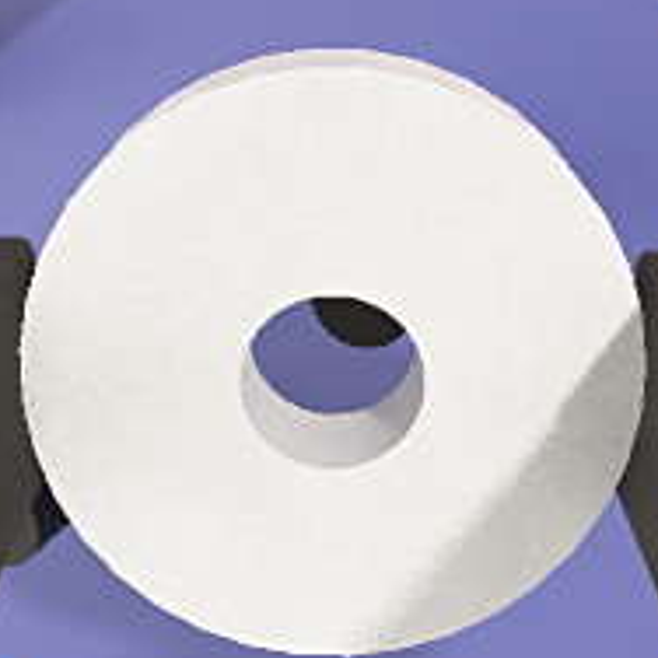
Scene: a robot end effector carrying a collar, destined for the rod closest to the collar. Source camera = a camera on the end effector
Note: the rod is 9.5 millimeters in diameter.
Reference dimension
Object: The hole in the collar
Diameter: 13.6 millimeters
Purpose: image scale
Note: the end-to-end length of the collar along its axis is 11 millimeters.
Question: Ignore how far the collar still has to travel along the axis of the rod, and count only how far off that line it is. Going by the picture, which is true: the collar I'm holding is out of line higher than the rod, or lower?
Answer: lower

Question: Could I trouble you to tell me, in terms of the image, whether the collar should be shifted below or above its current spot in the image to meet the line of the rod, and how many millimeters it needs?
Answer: Above, 1 mm

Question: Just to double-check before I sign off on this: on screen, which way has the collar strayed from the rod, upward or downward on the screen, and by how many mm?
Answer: Downward, 1 mm

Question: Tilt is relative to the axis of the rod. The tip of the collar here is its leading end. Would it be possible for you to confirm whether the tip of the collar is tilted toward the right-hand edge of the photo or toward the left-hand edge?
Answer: It is tilted toward the left-hand edge.

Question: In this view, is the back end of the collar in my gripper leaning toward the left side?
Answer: No

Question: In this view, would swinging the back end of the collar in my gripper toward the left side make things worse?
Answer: No
